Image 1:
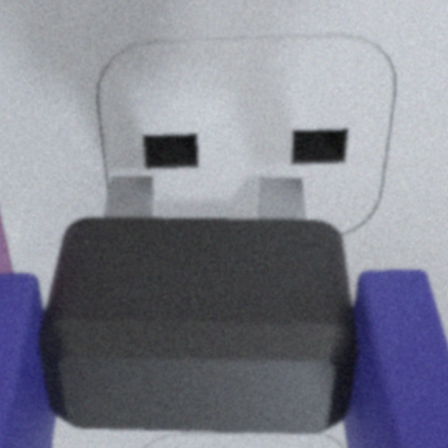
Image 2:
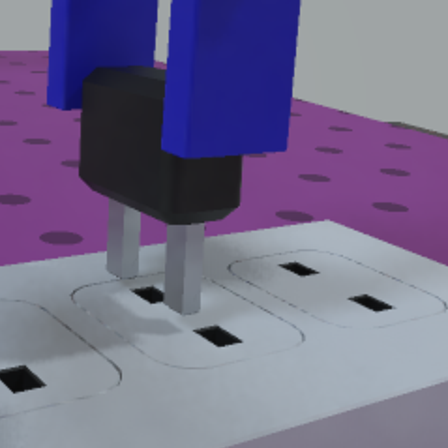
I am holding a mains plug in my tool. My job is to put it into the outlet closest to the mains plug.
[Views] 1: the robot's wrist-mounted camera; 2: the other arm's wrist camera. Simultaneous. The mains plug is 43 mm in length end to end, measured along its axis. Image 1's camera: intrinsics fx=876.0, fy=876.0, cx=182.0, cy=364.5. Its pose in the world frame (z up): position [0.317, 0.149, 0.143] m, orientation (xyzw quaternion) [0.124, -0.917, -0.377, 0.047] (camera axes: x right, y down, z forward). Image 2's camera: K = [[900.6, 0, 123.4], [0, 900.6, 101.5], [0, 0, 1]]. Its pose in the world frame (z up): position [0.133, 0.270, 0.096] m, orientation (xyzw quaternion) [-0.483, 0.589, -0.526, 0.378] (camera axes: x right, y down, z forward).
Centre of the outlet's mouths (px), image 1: (245, 149)
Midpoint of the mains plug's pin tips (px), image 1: (206, 186)
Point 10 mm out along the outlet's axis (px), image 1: (248, 186)
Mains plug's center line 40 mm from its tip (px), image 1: (197, 376)
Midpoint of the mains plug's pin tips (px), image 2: (150, 291)
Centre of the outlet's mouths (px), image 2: (183, 314)
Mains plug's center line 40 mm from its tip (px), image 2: (159, 91)
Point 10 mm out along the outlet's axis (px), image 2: (187, 265)
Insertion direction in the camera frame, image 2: [-0.06, 0.99, 0.16]
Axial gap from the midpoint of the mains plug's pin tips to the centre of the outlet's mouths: 3.1 mm
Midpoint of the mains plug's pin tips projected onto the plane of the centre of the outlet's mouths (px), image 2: (148, 306)
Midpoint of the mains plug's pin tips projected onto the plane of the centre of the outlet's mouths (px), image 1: (206, 174)
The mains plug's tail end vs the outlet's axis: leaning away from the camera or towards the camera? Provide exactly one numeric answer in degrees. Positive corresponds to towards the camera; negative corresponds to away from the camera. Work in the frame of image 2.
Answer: -2
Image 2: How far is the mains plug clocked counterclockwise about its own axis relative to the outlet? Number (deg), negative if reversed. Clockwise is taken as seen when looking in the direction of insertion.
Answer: -1
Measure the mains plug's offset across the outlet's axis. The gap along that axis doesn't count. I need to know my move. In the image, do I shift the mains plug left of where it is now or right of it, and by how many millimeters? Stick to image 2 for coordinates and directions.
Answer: Right of it, 6.8 mm
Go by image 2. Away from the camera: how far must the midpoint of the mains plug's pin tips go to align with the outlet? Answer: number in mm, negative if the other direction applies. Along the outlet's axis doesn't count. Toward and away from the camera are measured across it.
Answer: -2.3
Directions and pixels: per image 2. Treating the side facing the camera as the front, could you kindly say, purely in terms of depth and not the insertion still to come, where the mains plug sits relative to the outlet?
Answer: Behind it
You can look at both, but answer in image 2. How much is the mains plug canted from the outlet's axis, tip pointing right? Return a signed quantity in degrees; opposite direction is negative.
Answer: 1
